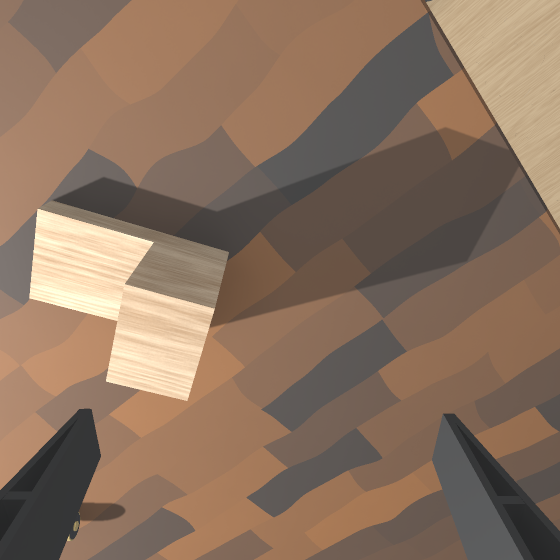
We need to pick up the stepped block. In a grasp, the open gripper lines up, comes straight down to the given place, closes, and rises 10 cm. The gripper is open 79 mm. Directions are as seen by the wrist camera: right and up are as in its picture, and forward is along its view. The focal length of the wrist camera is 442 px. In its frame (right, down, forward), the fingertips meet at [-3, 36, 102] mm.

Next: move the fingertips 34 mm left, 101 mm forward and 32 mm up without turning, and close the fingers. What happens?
It's held firmly, and lifts cleanly.

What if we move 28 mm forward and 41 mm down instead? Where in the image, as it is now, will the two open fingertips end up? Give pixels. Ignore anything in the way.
[135, 542] and [404, 543]

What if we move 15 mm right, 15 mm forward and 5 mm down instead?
[176, 434] and [473, 437]

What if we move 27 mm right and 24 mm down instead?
[215, 539] and [553, 542]

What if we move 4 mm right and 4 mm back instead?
[106, 439] and [460, 443]

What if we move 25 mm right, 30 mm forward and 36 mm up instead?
[222, 276] and [484, 281]

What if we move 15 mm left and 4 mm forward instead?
[40, 426] and [368, 430]

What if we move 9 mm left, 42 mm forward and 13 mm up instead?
[120, 347] and [363, 351]
